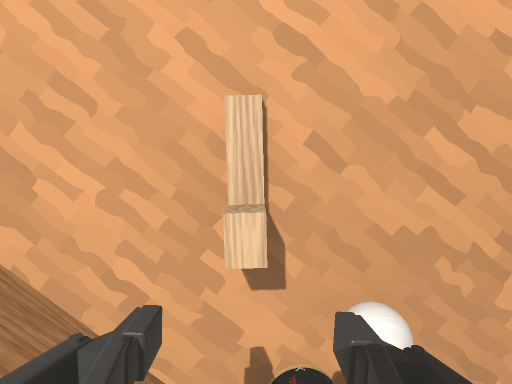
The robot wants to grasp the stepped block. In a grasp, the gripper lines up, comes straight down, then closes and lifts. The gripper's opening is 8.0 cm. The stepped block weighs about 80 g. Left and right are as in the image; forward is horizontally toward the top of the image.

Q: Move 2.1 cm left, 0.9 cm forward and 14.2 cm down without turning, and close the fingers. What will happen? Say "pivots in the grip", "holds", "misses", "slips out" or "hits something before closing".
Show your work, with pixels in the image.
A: Open fingertips: (184, 235) and (272, 238)
Their height above the table: 1.7 cm
Way in: clear.
The fingers overlap it by 4.4 cm from their tips.
Width at the pads: 3.3 cm
Once gripped, the pads press on it head-on.
Weight: about 80 g
Center of mass: (245, 202), 3.3 cm horizontally from the middle of where it's gripped
The pads can hold that.
Answer: holds

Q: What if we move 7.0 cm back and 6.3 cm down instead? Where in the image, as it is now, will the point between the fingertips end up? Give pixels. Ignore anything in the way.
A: (250, 378)

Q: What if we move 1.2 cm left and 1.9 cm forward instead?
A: (222, 290)

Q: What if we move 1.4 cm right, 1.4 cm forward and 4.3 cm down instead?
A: (273, 268)

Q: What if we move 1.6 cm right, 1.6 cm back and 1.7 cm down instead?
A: (279, 341)

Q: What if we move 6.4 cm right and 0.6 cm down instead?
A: (379, 321)

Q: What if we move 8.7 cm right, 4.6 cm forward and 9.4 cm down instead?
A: (367, 202)

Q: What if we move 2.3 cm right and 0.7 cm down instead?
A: (296, 321)
